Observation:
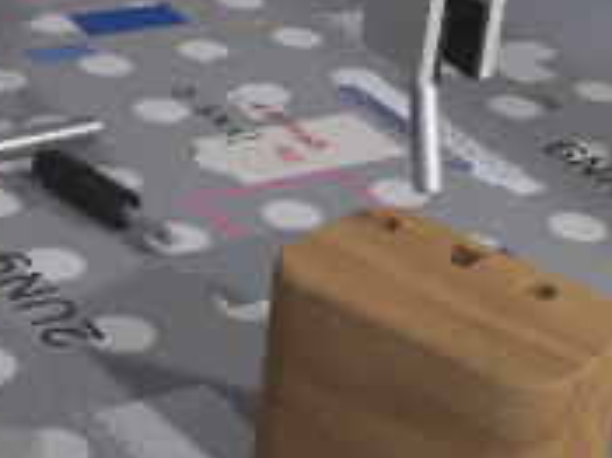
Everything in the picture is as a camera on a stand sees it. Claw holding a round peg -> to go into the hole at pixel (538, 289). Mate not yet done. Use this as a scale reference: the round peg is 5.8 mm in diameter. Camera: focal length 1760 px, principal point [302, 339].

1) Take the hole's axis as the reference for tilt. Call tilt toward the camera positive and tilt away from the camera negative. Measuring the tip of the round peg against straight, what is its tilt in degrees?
+30°
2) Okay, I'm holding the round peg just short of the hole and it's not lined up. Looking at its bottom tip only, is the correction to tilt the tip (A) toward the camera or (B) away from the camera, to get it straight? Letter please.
B
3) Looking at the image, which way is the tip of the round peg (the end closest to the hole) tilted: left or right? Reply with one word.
right
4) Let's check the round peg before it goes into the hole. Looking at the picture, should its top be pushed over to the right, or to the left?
Right
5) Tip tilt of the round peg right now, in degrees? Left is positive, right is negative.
-13°
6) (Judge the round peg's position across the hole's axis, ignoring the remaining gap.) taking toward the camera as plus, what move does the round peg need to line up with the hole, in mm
+15.5 mm
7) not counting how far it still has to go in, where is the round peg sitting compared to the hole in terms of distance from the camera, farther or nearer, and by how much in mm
farther, 15.5 mm
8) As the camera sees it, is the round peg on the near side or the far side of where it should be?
the far side
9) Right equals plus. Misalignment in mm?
-23.5 mm
